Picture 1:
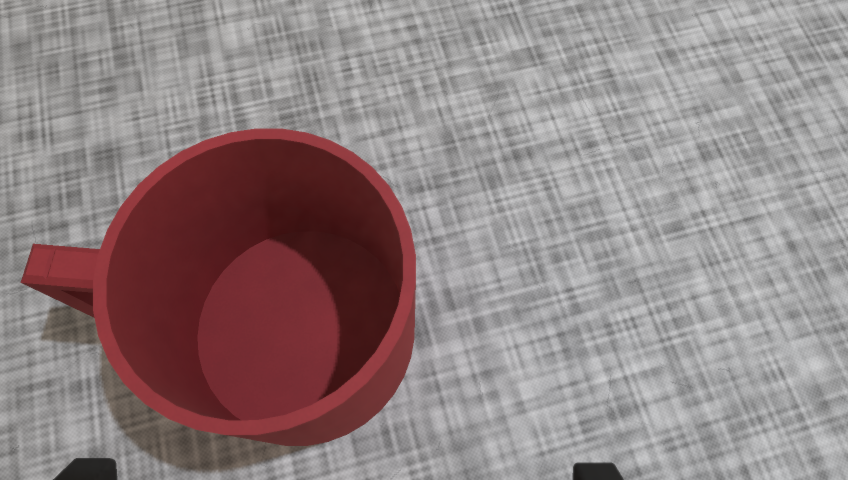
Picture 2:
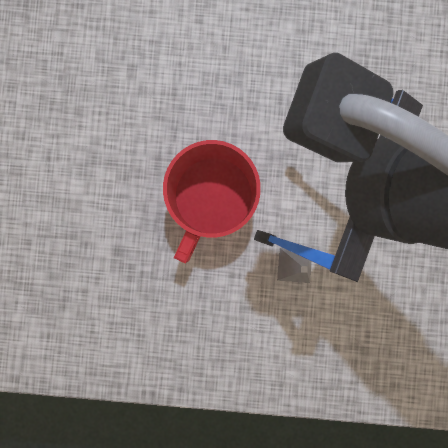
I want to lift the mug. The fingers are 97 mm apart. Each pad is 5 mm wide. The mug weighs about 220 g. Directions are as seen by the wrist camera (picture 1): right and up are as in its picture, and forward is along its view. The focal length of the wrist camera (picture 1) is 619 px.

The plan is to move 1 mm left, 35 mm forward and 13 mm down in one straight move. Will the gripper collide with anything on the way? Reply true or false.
false

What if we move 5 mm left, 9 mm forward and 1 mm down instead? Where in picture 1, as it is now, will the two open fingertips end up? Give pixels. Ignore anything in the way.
[115, 462] and [541, 466]

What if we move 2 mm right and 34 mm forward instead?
[189, 426] and [550, 430]

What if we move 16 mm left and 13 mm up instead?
[42, 412] and [496, 416]

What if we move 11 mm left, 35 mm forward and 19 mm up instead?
[142, 355] and [502, 359]

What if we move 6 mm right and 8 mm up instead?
[145, 435] and [598, 439]
